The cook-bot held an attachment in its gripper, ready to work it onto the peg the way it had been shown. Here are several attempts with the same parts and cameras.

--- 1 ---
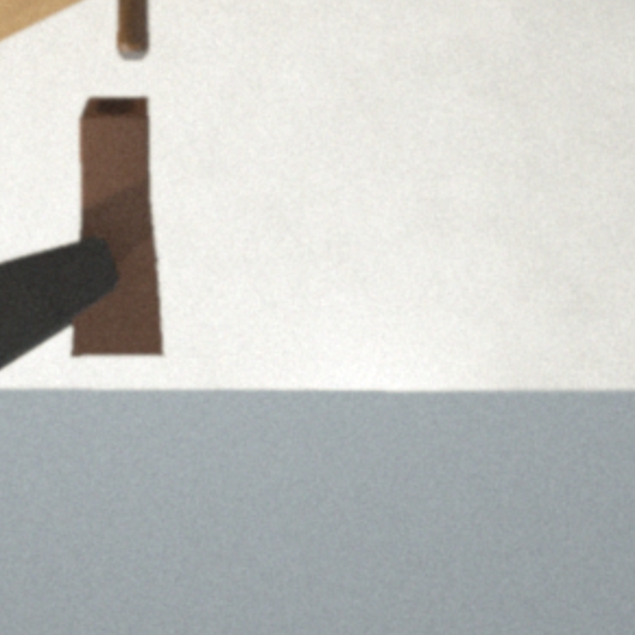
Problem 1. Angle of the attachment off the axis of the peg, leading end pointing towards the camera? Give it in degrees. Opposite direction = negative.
+18
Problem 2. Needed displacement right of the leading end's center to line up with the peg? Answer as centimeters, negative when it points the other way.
+0.38
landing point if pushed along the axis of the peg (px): [116, 54]

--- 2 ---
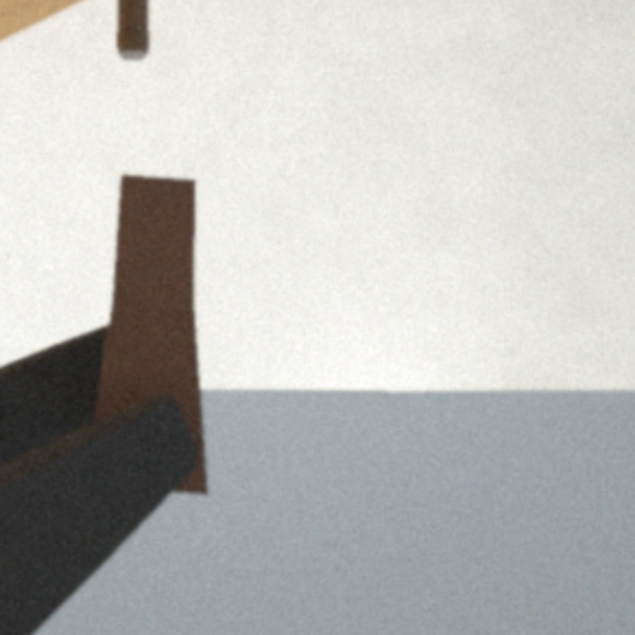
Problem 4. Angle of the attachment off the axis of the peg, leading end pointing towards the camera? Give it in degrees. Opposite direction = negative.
-10
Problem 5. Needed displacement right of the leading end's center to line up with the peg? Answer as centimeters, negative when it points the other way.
-0.47
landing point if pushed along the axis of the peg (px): [153, 50]

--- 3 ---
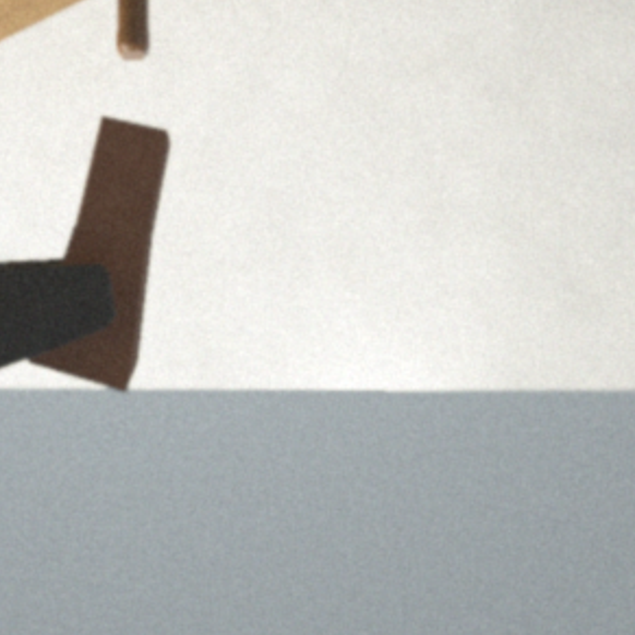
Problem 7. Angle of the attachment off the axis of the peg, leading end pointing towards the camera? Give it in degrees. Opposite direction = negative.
-2
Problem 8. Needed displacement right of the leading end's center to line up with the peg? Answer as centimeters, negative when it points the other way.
-0.12
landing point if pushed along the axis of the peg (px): [138, 57]

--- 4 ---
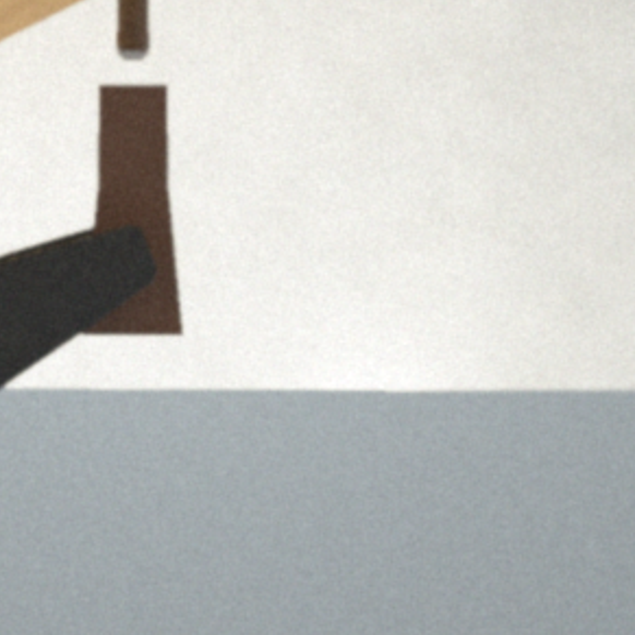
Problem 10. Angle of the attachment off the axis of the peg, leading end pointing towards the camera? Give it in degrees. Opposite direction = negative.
0
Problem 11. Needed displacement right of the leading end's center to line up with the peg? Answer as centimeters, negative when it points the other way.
0.00
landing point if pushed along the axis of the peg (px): [133, 56]

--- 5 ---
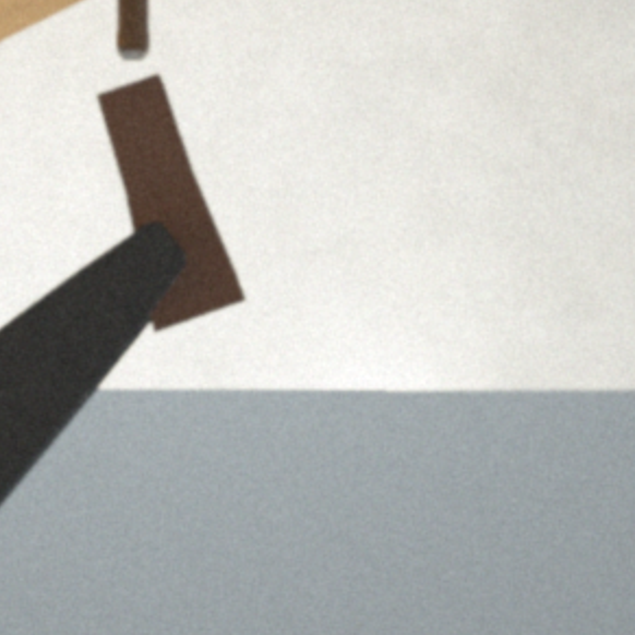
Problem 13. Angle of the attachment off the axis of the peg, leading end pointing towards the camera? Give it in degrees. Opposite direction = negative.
0
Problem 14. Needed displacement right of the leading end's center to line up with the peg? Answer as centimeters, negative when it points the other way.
+0.02
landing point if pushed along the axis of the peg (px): [132, 58]

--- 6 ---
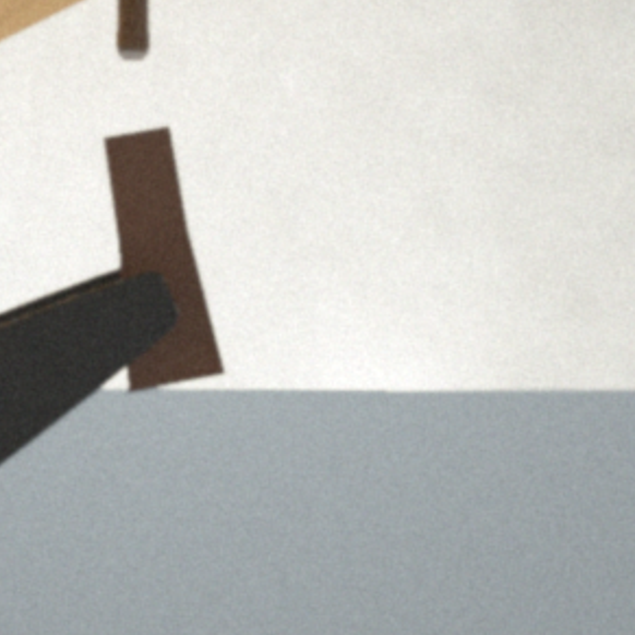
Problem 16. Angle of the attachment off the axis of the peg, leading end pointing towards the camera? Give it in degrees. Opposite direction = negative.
+2
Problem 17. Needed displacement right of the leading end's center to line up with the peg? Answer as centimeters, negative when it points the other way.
-0.07
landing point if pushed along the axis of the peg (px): [136, 59]

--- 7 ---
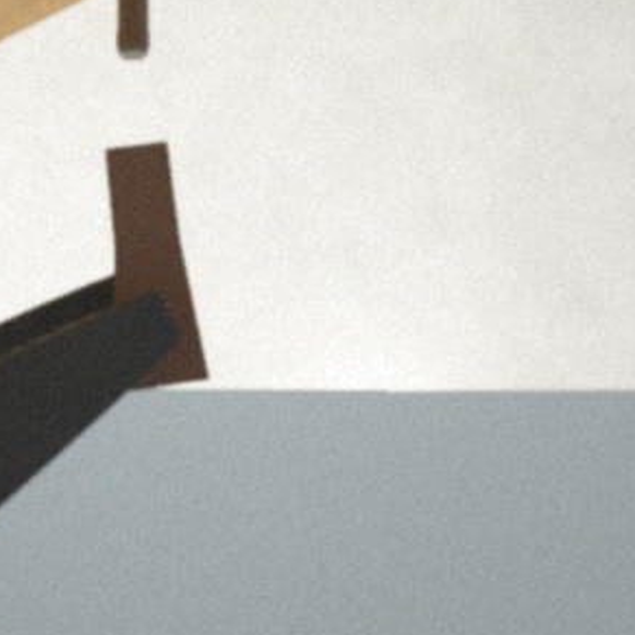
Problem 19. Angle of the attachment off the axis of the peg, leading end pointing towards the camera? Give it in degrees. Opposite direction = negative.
-2
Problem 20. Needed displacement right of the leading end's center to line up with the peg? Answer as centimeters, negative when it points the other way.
-0.07
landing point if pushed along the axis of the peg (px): [135, 66]

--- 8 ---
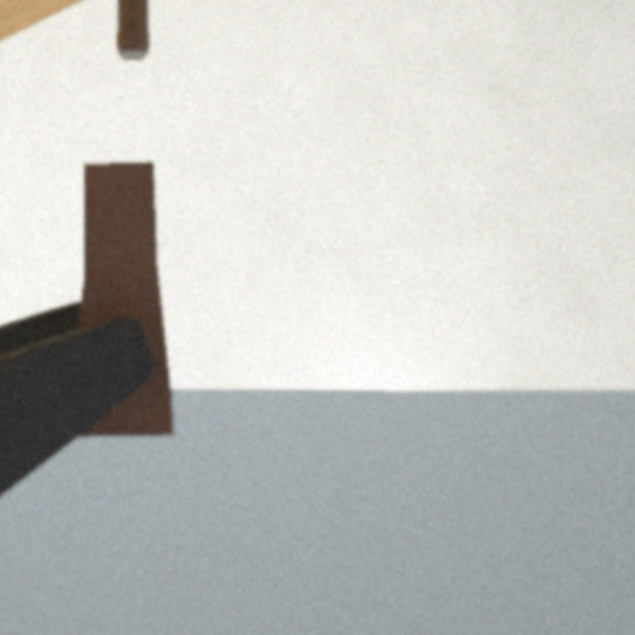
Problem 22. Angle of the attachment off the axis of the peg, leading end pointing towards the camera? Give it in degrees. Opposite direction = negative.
0
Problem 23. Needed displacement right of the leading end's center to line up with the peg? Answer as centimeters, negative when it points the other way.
+0.26
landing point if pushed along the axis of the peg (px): [121, 57]
